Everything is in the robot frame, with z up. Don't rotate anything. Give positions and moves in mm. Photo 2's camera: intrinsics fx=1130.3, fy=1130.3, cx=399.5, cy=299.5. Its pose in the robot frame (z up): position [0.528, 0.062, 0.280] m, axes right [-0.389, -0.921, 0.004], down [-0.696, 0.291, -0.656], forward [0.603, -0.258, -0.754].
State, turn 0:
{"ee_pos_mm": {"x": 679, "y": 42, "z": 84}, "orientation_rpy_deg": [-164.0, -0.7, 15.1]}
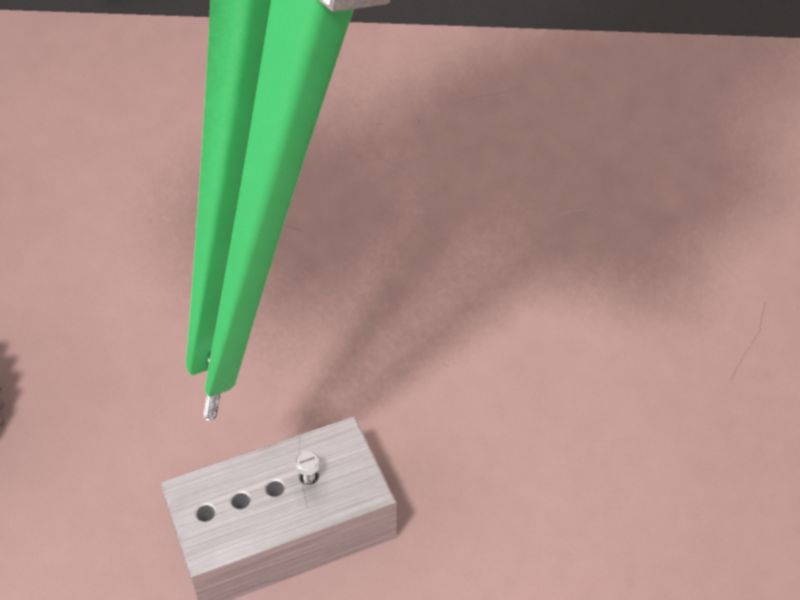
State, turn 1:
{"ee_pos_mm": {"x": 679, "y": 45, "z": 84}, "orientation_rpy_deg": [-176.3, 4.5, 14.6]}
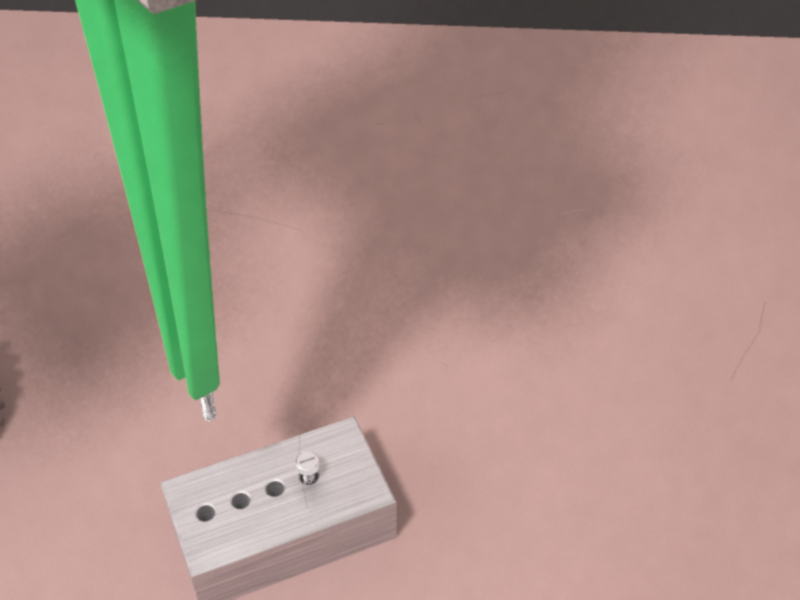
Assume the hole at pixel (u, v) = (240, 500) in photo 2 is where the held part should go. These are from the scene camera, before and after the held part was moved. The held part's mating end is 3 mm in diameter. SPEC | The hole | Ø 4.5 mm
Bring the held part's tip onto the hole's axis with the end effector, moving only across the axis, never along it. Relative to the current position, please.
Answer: {"x": -2, "y": -3, "z": 0}
